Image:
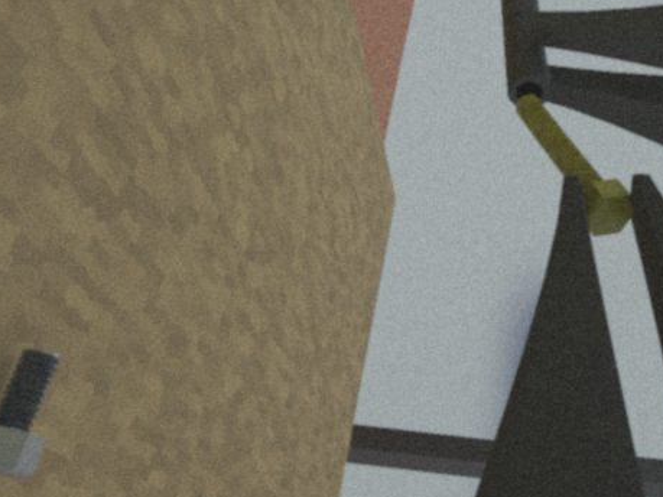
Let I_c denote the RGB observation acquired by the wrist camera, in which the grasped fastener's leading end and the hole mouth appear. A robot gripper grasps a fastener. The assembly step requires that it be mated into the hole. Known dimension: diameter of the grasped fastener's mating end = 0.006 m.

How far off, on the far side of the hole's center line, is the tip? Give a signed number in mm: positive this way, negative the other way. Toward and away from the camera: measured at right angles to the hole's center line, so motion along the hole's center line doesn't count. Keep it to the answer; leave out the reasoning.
-6

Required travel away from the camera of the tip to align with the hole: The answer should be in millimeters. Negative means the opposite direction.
+6

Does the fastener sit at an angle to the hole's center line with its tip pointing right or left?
Left

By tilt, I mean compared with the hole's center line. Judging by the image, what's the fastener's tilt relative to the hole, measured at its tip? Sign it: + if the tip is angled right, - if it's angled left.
-18°

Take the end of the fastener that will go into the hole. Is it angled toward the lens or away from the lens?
Away from the lens

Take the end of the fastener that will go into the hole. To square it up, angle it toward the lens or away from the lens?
Toward the lens

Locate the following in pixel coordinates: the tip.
[526, 105]

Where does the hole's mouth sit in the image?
[529, 92]

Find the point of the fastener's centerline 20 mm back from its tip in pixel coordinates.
[562, 151]

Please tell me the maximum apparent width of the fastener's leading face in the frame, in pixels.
25

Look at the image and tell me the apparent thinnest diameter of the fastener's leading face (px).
20

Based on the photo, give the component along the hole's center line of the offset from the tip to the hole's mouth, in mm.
12

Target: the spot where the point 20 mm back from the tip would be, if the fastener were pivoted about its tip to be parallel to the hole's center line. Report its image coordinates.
[533, 166]

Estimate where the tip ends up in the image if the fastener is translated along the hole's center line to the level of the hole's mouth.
[523, 73]
